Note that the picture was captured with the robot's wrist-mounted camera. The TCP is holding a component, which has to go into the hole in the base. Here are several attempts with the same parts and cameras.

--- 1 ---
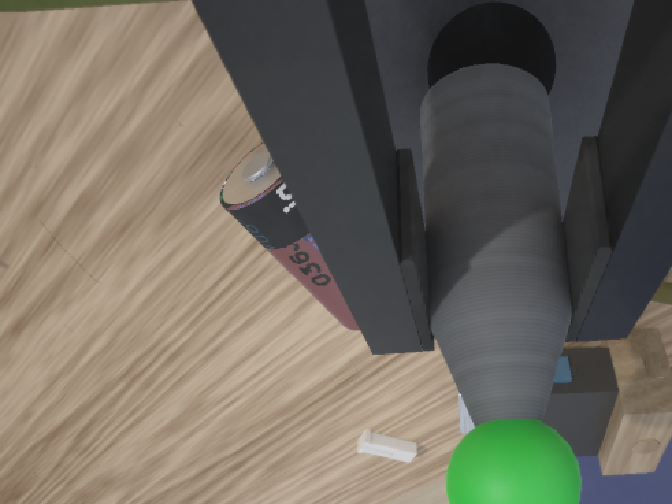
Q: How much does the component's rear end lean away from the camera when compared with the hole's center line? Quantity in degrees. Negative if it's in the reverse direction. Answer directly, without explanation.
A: 22

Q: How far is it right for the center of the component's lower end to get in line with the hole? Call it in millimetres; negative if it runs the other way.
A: 2

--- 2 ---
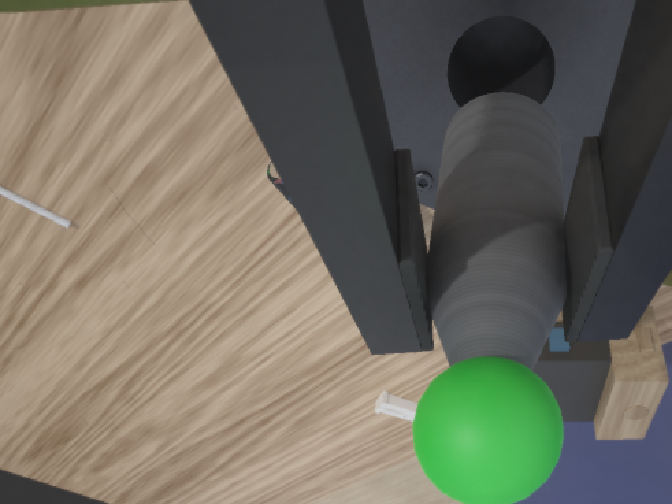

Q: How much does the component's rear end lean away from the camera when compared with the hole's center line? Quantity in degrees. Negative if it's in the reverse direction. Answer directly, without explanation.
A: -1

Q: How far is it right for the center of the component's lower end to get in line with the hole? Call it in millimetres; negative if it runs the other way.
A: 0

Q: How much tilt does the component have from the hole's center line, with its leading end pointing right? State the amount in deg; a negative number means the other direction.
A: 3

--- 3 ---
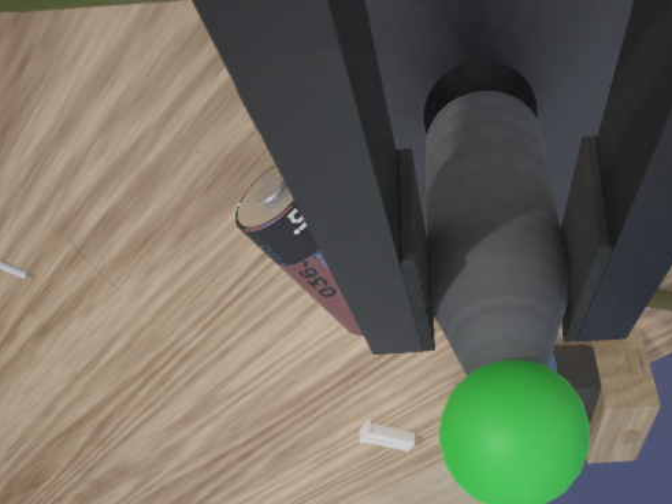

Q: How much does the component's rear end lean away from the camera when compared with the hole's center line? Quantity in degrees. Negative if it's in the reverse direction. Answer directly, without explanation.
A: 0

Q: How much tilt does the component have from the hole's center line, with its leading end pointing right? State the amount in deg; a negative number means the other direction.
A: 0

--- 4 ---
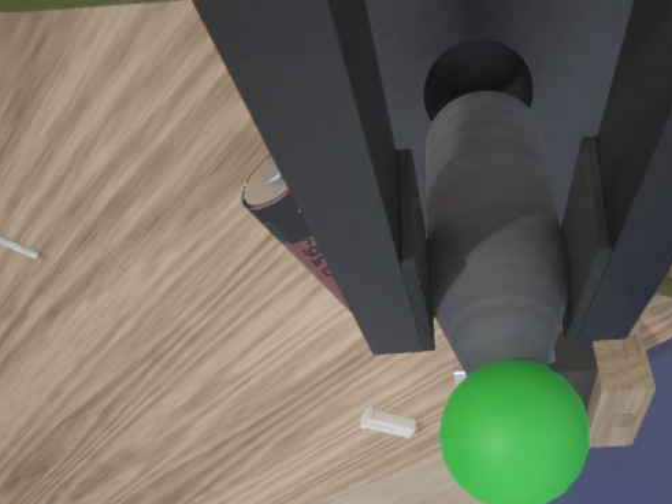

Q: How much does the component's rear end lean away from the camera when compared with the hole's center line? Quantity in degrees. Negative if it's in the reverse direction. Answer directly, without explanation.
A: 0

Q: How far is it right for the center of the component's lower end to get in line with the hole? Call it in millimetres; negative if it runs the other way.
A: 0

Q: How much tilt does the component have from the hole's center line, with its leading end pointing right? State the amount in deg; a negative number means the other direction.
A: 0

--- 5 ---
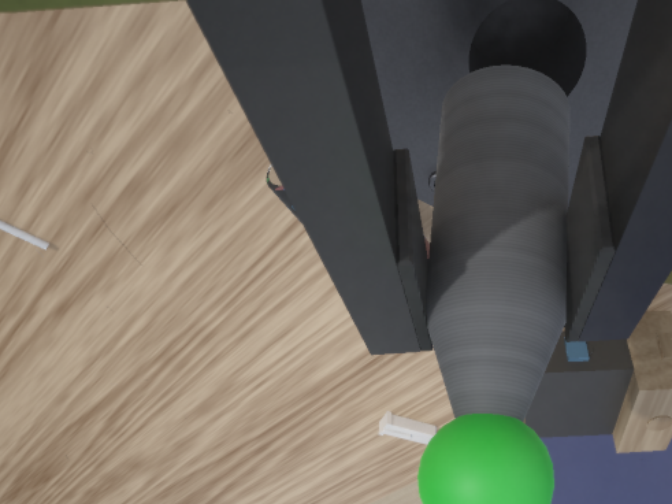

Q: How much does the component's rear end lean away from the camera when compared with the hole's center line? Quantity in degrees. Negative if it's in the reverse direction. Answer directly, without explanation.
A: 18

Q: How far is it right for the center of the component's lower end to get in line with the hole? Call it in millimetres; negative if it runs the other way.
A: 6

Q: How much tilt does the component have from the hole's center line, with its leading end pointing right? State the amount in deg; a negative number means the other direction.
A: 11

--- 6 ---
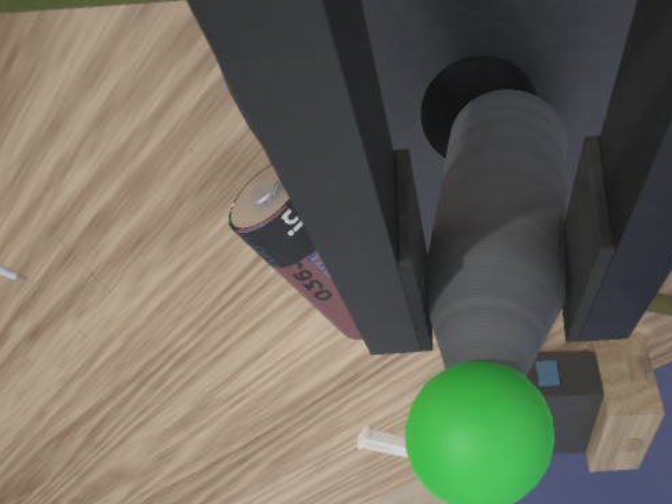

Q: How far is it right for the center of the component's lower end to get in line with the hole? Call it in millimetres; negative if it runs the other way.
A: -5

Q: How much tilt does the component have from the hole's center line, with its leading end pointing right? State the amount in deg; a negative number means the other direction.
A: 8

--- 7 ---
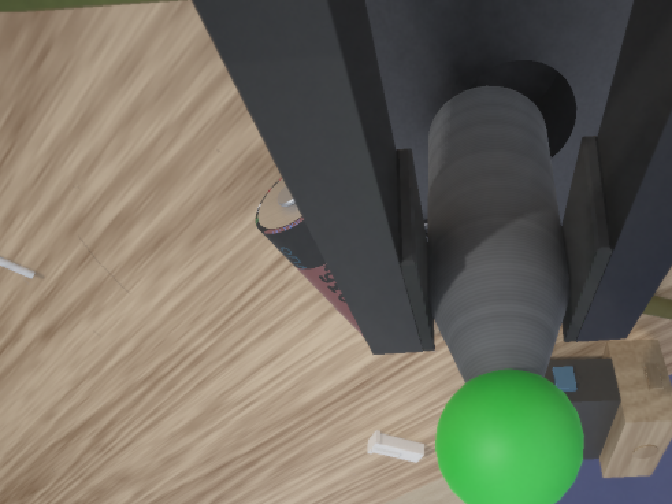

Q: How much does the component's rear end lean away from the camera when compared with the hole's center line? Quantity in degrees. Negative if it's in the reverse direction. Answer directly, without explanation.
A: 3

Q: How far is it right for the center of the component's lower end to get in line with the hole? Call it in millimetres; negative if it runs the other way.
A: 7

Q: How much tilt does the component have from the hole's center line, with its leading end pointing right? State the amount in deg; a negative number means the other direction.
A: 2

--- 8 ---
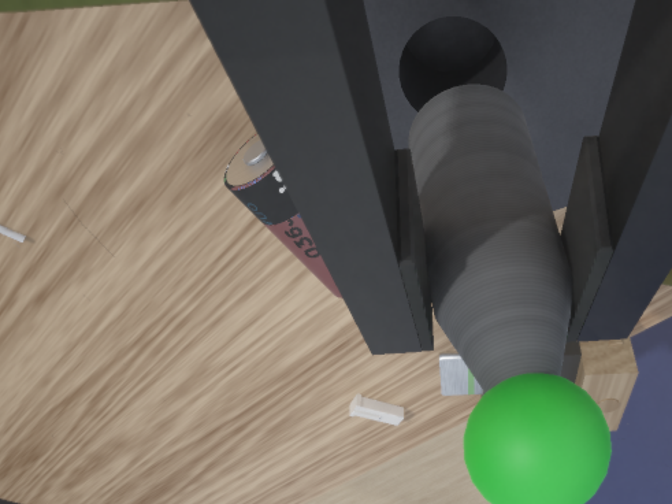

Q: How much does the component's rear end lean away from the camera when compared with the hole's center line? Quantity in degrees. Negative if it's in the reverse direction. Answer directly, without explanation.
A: 5

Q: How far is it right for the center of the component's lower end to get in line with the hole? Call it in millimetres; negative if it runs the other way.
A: -2

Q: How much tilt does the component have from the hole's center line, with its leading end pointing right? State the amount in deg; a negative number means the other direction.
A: -5
